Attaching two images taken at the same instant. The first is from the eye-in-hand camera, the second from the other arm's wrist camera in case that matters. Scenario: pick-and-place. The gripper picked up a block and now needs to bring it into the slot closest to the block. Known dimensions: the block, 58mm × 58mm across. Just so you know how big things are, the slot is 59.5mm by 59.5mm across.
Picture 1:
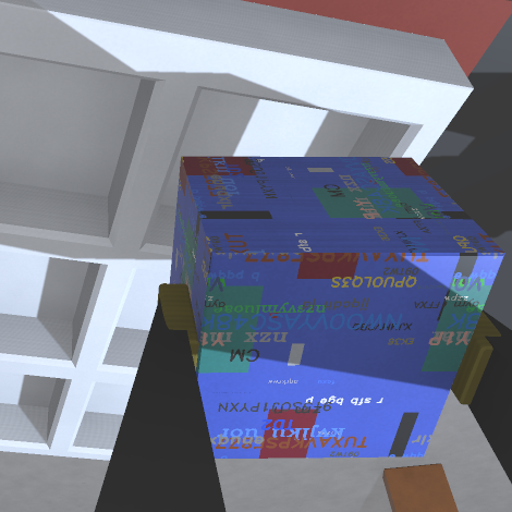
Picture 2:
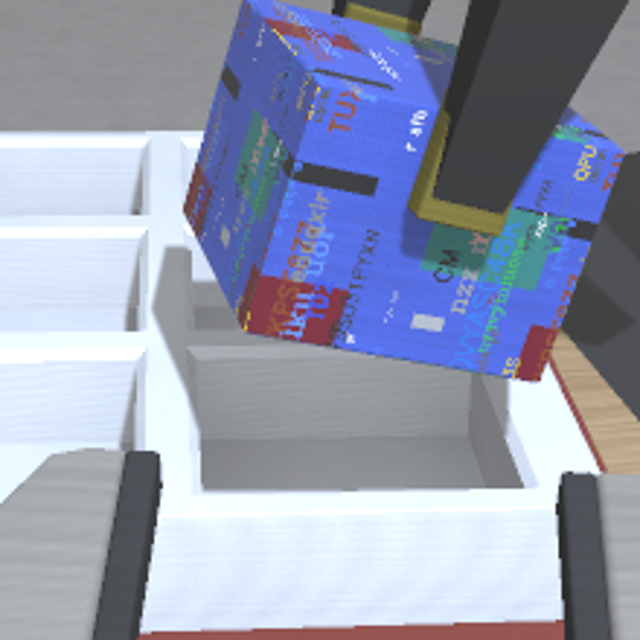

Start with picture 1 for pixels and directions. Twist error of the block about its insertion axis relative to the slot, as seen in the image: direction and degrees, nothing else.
counterclockwise 10°
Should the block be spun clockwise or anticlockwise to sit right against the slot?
clockwise
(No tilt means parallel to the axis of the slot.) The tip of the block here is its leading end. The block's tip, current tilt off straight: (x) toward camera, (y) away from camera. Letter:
y
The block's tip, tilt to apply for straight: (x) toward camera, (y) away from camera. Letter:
x
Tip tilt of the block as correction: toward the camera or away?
As correction, the tip should be tilted 14° toward the camera.
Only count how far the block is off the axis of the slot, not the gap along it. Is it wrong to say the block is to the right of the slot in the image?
Yes
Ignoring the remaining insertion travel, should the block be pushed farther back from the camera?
Yes.
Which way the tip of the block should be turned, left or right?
It should be turned to the right.
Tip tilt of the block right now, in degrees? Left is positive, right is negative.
+7°
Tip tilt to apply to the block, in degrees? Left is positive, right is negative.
-7°
